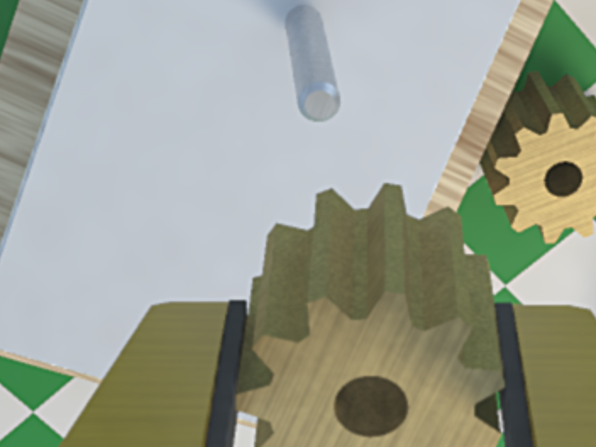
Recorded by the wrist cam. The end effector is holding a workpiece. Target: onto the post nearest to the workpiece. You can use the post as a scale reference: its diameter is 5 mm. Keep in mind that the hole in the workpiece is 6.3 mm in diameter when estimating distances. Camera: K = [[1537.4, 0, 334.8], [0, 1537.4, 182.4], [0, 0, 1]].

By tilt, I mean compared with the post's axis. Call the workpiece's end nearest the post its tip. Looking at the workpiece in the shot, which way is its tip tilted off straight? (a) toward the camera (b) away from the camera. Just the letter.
a
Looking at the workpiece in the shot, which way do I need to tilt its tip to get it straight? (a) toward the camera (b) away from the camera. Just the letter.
b
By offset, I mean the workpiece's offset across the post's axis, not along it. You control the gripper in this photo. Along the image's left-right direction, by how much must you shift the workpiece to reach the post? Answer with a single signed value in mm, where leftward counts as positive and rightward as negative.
+1 mm
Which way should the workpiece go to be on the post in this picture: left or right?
left
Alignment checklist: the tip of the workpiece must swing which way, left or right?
left
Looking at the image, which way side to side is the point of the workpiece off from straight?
Right
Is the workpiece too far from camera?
Yes
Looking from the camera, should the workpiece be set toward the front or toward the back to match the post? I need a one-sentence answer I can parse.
It should be set toward the front.
